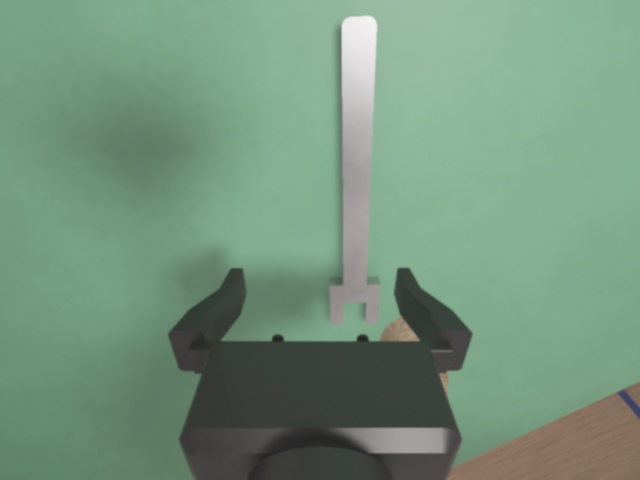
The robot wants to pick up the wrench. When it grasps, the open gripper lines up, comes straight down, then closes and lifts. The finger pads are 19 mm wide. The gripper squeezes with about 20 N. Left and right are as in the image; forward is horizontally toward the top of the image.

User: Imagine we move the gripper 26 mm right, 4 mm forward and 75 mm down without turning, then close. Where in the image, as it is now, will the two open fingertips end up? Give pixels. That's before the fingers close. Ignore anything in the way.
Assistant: (298, 214) and (411, 214)

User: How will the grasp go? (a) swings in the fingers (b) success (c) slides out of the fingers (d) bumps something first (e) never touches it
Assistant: b

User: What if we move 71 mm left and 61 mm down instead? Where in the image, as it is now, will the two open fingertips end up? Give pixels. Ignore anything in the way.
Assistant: (162, 228) and (279, 228)

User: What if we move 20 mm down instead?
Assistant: (251, 261) and (388, 261)

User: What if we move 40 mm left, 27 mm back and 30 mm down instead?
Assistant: (199, 286) and (323, 286)

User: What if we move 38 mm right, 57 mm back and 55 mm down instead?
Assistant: (315, 296) and (422, 296)

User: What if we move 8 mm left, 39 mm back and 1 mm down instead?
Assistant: (239, 330) and (374, 330)

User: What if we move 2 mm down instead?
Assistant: (245, 279) and (394, 279)

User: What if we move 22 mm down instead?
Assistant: (251, 259) and (388, 259)

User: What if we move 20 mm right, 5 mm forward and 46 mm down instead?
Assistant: (287, 233) and (412, 233)
